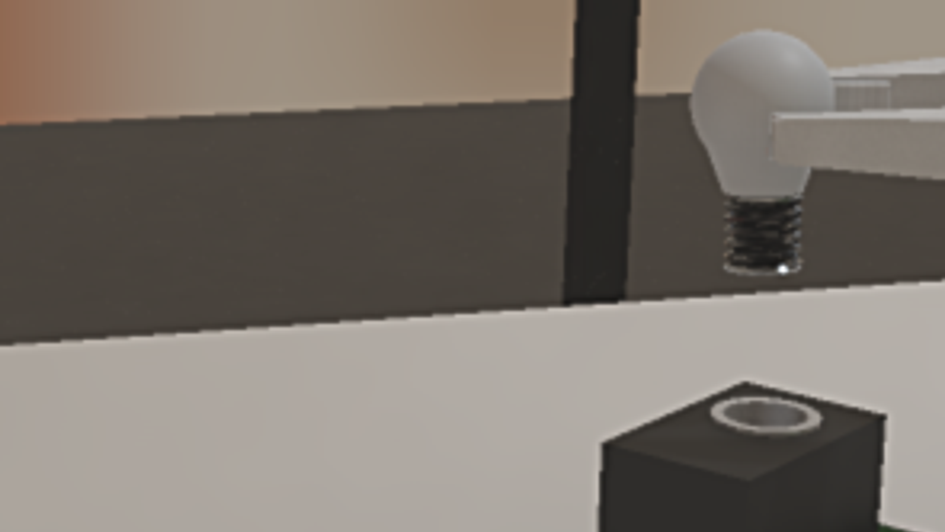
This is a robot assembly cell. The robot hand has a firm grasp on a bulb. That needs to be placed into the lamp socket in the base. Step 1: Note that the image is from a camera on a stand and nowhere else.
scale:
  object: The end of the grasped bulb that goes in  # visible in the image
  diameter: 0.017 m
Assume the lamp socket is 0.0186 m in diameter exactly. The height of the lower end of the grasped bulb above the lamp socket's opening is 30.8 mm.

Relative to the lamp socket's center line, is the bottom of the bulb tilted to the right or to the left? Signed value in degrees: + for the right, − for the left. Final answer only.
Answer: 3
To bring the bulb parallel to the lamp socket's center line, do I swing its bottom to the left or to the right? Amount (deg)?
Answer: Left, 3 degrees
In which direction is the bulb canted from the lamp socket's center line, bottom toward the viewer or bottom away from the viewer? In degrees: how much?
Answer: Toward, 4 degrees
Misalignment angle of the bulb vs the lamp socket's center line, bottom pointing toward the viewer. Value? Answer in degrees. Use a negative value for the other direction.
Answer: 4
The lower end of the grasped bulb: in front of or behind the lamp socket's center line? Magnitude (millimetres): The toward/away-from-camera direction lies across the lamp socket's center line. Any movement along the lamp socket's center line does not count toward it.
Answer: Hard to tell from this view: probably between 1.0 mm in front and 9.0 mm behind. I'd look again from closer, or from another side.
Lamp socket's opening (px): (765, 414)
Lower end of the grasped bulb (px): (763, 268)
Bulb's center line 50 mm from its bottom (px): (762, 37)
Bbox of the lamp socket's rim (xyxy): [722, 401, 808, 427]
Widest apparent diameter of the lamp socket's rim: 86 px
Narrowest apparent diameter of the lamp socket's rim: 26 px
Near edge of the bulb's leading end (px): (762, 275)
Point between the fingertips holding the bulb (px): (752, 119)
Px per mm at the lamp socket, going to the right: 4.7
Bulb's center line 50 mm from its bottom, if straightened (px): (776, 39)
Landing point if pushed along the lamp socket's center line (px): (754, 404)
